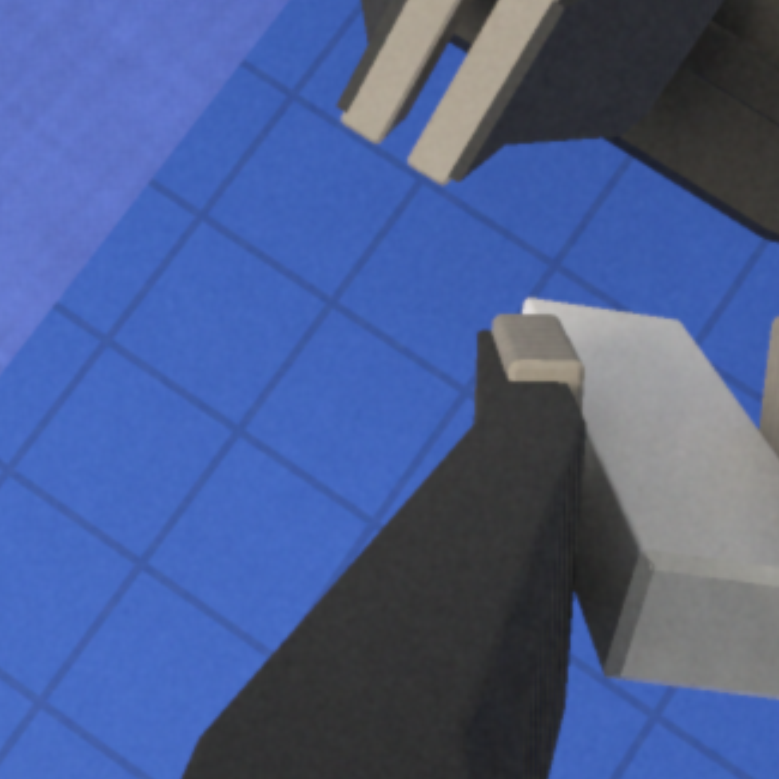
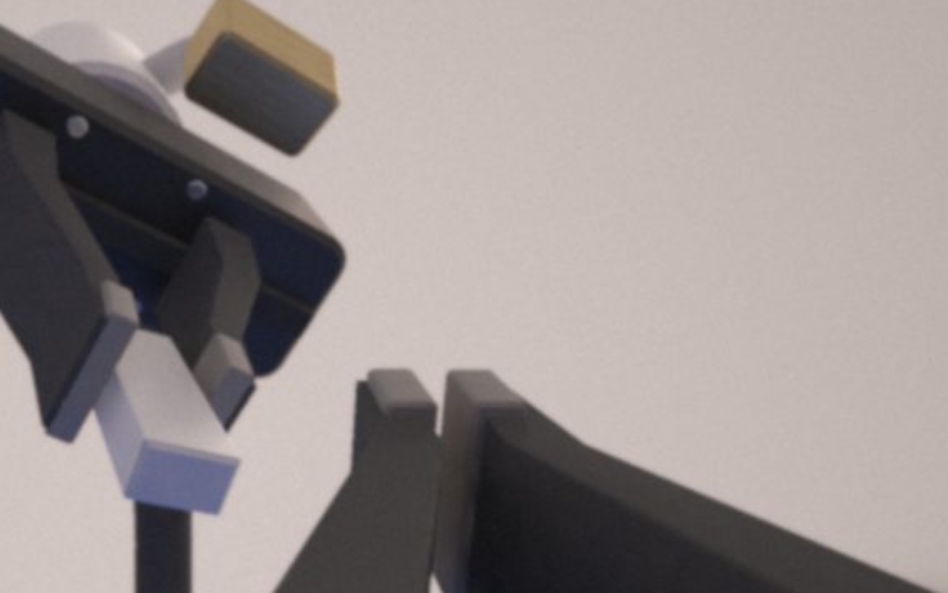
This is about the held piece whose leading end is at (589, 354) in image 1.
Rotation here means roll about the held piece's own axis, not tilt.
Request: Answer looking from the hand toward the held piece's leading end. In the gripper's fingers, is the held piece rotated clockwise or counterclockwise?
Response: Clockwise

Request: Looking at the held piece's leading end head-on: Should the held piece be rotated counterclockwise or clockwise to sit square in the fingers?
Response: Clockwise

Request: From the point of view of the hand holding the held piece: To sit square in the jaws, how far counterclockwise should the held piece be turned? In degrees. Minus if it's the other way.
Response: 10

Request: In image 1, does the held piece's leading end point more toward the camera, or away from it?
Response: Away
